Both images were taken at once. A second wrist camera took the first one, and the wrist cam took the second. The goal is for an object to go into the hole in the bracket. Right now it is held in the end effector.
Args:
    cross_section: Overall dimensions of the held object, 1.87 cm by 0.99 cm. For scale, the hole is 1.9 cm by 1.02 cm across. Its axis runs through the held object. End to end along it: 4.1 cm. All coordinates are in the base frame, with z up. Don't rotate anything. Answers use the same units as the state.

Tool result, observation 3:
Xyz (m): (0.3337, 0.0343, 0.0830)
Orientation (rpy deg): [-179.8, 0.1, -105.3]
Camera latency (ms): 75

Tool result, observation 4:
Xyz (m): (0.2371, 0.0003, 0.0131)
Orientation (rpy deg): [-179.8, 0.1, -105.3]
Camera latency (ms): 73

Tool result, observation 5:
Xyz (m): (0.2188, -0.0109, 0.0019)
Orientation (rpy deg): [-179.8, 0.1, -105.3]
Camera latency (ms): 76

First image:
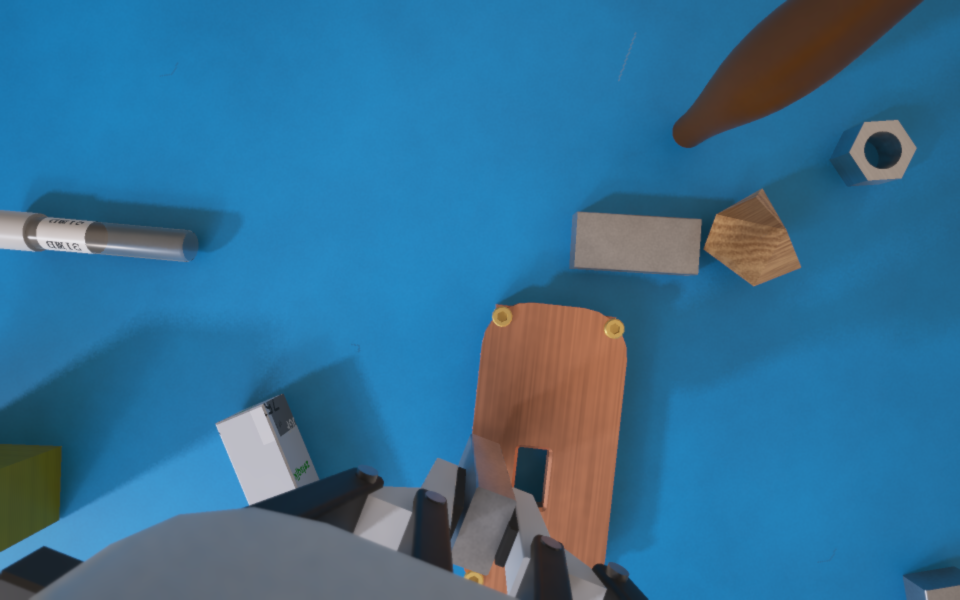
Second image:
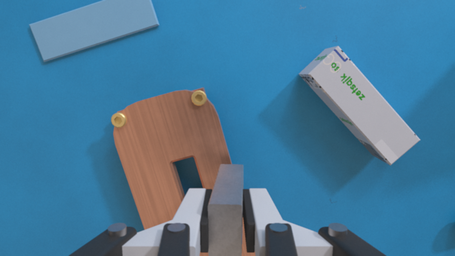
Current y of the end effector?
-0.0109 m
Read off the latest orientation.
[-179.8, 0.1, -105.3]
